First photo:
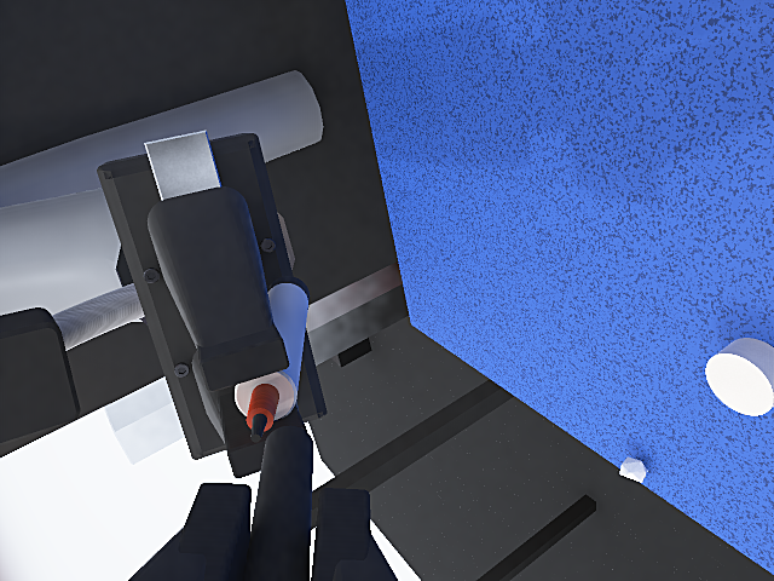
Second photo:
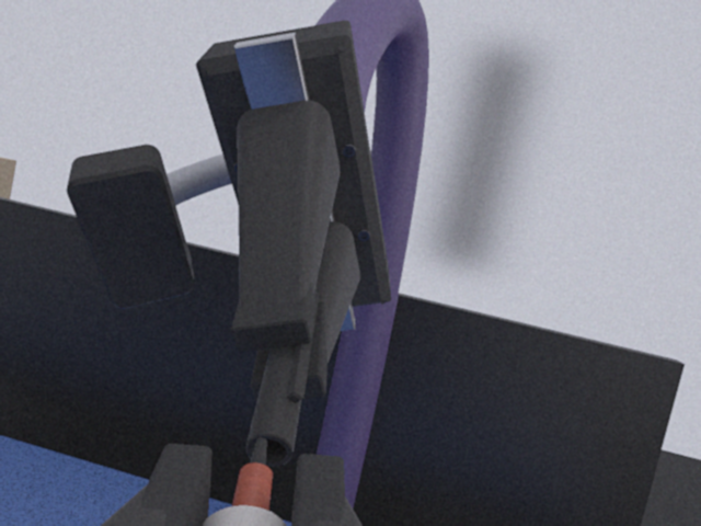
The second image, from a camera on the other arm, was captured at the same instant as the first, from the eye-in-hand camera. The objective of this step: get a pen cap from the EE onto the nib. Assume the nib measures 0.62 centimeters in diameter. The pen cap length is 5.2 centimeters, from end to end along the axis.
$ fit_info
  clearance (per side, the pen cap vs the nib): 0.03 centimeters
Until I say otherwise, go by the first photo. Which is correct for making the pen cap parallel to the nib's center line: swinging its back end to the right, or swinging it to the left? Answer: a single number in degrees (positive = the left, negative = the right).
1

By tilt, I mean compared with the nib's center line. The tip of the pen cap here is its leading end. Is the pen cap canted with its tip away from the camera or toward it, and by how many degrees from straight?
Tip toward the camera, 2°

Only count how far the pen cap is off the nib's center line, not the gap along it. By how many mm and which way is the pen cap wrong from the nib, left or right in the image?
7 mm right

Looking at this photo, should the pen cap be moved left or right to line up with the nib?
It should be moved left.

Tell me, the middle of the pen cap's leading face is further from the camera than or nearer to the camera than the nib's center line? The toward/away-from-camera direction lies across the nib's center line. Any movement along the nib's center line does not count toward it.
Nearer

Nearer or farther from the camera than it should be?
nearer
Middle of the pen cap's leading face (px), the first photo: (289, 446)
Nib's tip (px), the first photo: (255, 438)
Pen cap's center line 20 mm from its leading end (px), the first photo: (282, 515)
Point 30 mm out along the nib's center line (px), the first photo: (232, 541)
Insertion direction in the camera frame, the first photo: [-0.08, -0.29, 0.95]
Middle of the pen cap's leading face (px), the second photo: (269, 451)
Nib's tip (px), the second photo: (261, 441)
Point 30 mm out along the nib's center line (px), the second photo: (278, 339)
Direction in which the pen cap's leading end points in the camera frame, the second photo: [-0.03, 0.50, -0.87]
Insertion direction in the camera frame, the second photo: [0.01, 0.51, -0.86]
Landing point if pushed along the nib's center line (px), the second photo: (267, 465)
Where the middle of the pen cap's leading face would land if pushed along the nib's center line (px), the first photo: (290, 436)
